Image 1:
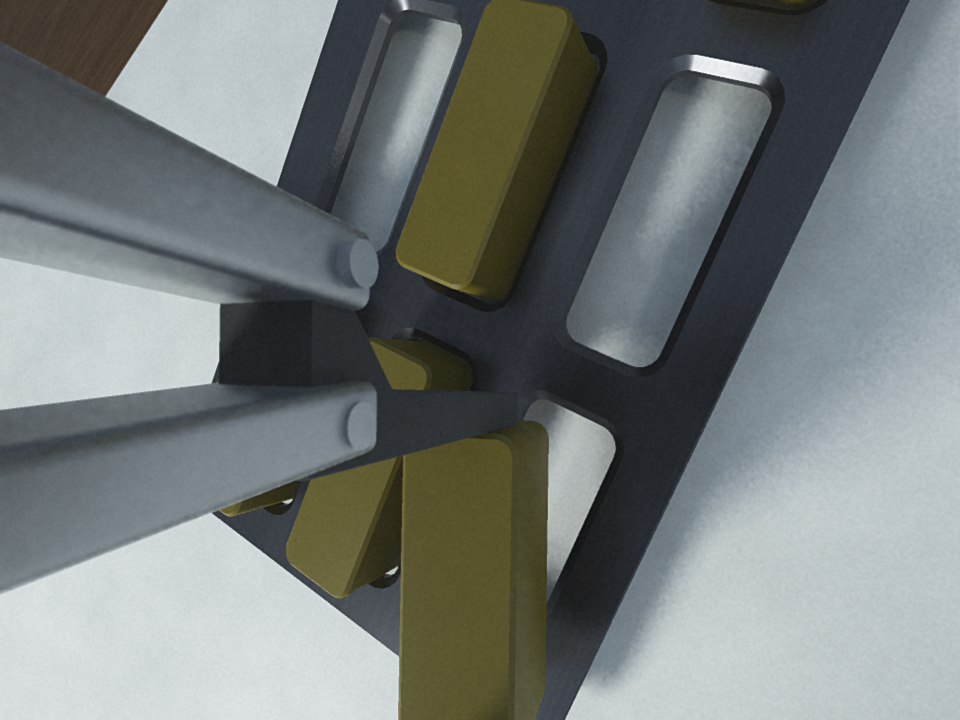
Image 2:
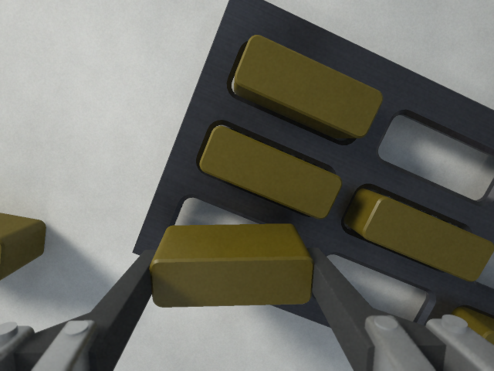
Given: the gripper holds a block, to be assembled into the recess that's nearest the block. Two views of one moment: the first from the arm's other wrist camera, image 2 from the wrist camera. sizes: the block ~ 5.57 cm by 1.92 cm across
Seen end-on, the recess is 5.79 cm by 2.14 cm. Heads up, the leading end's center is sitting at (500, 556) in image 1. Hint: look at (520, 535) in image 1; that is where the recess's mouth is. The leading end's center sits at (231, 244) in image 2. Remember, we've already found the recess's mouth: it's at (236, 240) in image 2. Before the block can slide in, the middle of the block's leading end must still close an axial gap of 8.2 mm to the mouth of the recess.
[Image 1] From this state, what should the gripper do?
Swing the block's rear end 8° to the left, pivoting on its leading end. Twist it 23° clockwise, as seen from its rear end. Move the block 1.1 mm to the right and 2.2 mm toward the top of the picture. Then slide it straight in.
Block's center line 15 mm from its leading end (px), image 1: (479, 581)
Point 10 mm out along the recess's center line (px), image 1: (502, 548)
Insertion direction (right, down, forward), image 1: [0.41, 0.02, 0.91]
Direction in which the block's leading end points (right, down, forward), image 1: [0.29, 0.02, 0.96]
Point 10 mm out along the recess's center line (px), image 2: (236, 248)
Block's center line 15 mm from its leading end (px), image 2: (232, 262)
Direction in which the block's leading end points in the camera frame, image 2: [-0.04, -0.30, 0.95]
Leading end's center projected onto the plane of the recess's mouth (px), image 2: (231, 237)
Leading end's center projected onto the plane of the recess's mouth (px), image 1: (515, 545)

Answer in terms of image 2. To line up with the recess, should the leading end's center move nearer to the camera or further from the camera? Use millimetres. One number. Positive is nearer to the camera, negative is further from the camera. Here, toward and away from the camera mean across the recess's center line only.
-1.2

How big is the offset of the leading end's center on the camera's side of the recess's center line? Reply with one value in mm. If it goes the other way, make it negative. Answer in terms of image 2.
1.2
